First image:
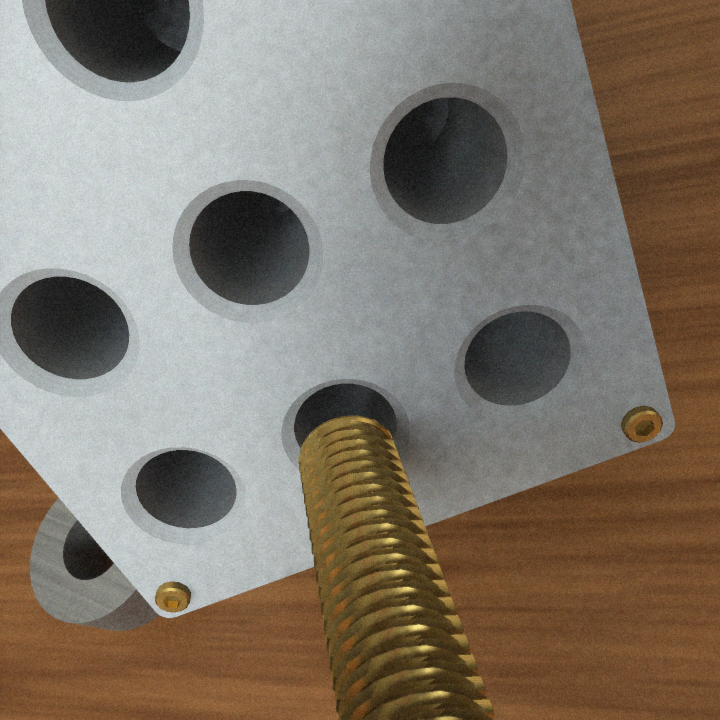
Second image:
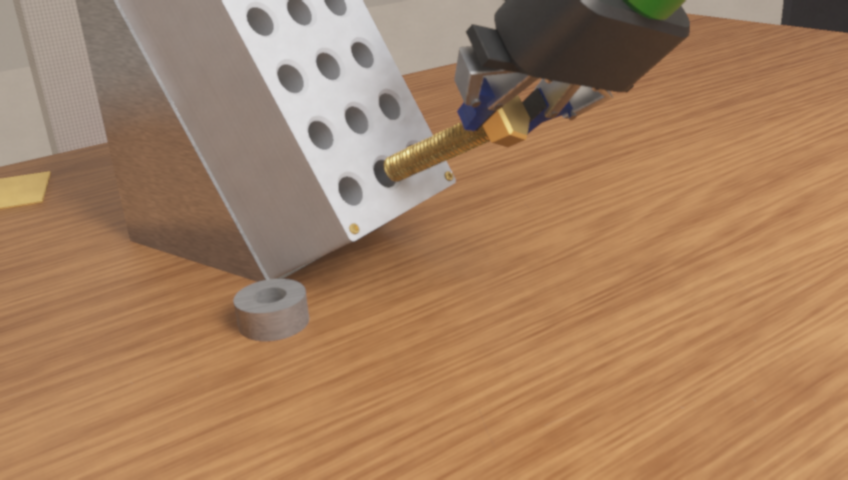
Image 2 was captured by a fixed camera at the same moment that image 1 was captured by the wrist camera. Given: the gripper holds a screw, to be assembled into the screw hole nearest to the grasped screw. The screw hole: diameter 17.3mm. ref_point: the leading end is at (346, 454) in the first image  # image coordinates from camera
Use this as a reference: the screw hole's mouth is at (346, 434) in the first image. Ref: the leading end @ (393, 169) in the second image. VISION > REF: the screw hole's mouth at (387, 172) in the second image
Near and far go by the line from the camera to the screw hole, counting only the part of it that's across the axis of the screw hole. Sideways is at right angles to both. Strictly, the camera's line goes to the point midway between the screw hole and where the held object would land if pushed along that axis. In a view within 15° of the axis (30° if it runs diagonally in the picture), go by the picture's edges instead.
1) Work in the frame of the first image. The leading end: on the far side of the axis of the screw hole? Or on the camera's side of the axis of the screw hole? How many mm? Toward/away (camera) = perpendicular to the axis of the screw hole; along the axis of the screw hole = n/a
far side, 0.2 mm

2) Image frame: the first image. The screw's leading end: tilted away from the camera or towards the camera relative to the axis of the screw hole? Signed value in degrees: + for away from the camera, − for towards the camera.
-0.9

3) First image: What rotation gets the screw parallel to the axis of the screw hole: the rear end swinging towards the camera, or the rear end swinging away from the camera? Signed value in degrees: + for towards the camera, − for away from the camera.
0.9

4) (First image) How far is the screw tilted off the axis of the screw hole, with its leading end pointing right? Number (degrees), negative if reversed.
-6.7
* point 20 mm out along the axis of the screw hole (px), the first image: (351, 516)
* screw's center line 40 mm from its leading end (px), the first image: (404, 675)
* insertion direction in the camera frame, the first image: [-0.05, -0.47, 0.88]
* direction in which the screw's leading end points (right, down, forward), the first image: [-0.17, -0.48, 0.86]
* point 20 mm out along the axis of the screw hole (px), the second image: (410, 159)
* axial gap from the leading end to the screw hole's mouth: 5.3 mm
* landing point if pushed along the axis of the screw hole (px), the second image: (387, 172)
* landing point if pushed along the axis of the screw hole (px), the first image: (345, 435)

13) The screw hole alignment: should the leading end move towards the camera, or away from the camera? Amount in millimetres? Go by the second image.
away, 0.2 mm
